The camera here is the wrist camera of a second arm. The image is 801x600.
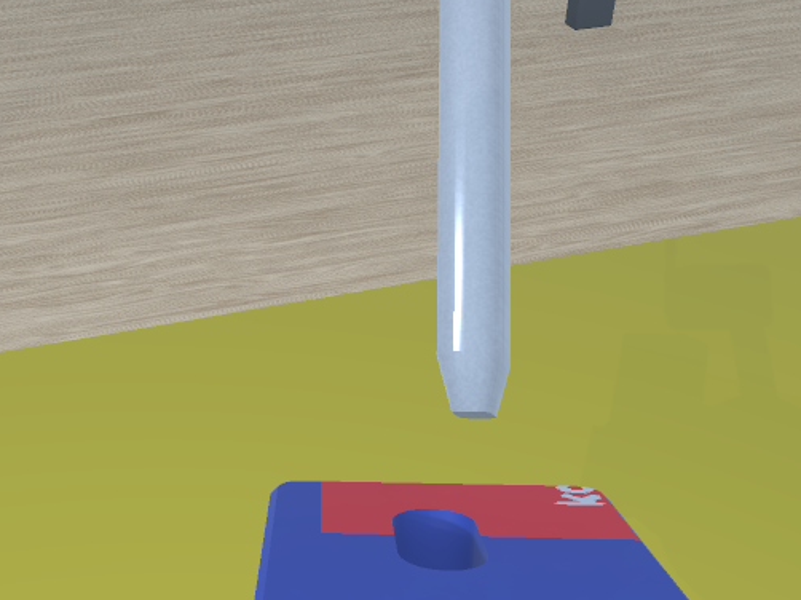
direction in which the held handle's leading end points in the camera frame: [-0.03, 0.99, -0.11]
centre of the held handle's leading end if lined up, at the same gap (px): (443, 414)
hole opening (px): (438, 537)
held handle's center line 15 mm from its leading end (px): (475, 216)
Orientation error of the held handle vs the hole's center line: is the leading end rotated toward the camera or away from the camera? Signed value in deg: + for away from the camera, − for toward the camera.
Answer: -19.0
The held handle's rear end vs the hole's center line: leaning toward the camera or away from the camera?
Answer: away
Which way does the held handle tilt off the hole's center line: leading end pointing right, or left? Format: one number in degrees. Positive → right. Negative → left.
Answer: 2.2
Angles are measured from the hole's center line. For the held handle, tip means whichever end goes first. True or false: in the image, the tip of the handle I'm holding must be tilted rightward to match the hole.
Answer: False
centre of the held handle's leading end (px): (474, 415)
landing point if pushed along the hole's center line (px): (468, 538)
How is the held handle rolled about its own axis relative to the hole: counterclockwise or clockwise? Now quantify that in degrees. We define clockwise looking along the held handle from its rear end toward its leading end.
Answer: 15.6° clockwise
